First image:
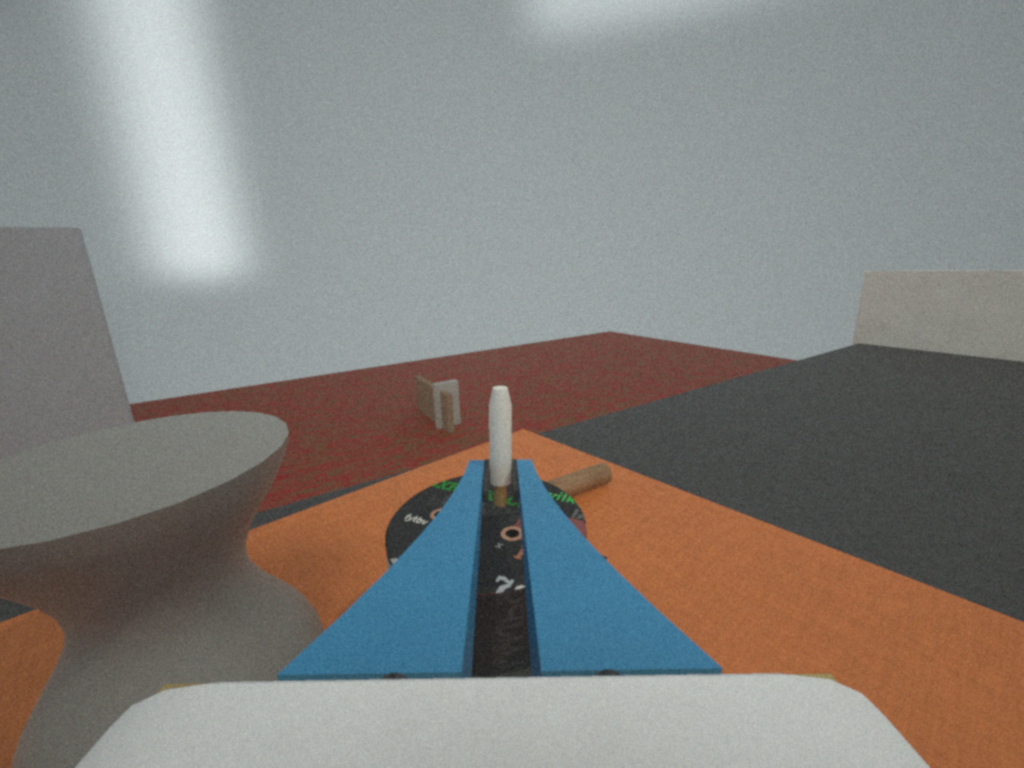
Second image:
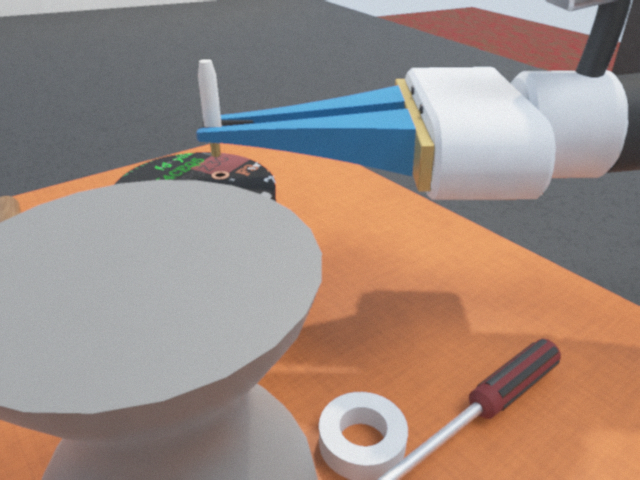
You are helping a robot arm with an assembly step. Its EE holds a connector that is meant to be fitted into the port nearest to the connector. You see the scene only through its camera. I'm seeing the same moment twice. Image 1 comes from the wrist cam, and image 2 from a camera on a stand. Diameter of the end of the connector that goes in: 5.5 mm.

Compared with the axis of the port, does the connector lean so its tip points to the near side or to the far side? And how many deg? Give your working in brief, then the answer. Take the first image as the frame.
Tip at x=500, y=505
50 mm back along its center line: x=500, y=390
If it were straight, that would be at x=495, y=392
The difference has a component of 1.1 px to the far side
At about 0.73 px/mm, that's 1.1 / 0.73 = 1.5 mm
Its rear end leans asin(1.5 / 50) = 2° that way, so its tip points to the near side
So: Near side, 2°
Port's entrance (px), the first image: x=512, y=533
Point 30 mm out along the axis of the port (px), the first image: x=509, y=470
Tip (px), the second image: x=216, y=156
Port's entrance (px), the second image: x=220, y=175
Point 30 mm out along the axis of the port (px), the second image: x=215, y=125
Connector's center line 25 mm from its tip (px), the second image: x=211, y=111
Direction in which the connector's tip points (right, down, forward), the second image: [0.02, 0.86, 0.51]
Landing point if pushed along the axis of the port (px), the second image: x=218, y=178
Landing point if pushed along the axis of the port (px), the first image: x=502, y=533
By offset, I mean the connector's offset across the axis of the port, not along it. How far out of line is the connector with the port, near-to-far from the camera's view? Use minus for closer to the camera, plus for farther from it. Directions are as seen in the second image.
-4.3 mm
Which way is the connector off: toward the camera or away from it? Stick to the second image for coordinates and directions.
Toward the camera, 4.3 mm.
